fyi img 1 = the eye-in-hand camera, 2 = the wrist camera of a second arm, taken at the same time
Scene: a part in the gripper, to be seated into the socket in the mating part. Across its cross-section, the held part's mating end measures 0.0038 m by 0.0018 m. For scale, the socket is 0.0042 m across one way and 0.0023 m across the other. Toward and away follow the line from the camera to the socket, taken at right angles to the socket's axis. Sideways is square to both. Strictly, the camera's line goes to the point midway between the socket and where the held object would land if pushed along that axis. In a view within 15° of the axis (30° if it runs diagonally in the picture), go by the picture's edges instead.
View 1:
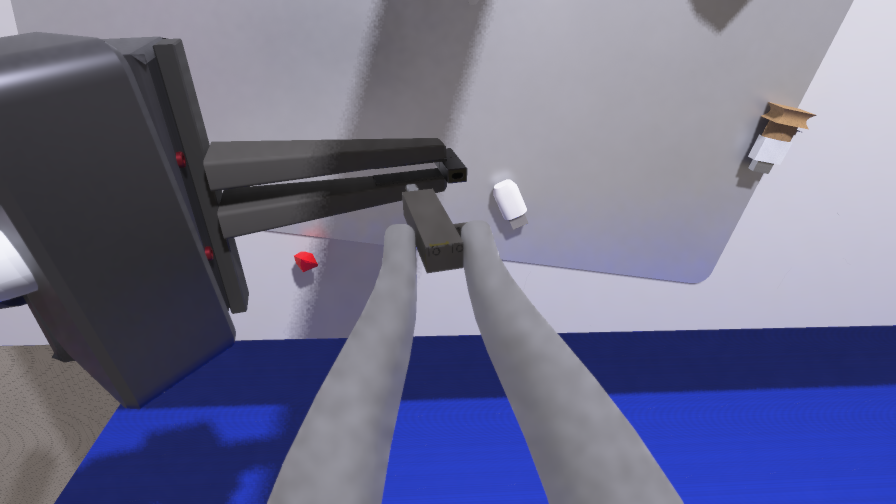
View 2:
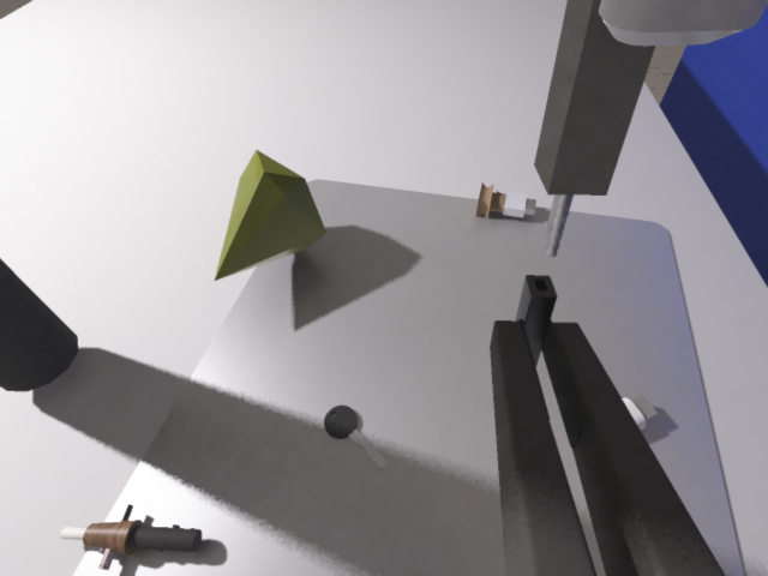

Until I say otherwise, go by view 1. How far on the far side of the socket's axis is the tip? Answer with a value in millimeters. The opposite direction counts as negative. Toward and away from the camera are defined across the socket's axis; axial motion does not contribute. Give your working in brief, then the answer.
View 1: tip at (410, 186), socket at (457, 176)
View 2: tip at (549, 250), socket at (541, 284)
Let g be the gap along the axis, d the offset away from view 1's camera, and s the offset to the right in view 1
s ≈ -15.6 mm
In view 1 it looks -6.0 mm out along the axis: 0.44 g + 0.89 d + 0.08 s = -6.0
In view 2 it looks 5.4 mm out along the axis: 0.8 g + 0.44 d + 0.41 s = 5.4
Solving: g = 24.3 mm, d = -17.3 mm
So: -17.3
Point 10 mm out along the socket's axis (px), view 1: (464, 186)
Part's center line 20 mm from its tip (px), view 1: (423, 213)
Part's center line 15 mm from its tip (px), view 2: (574, 156)
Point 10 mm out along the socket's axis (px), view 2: (550, 247)
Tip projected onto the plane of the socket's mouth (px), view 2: (521, 356)
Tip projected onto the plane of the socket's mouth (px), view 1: (398, 161)
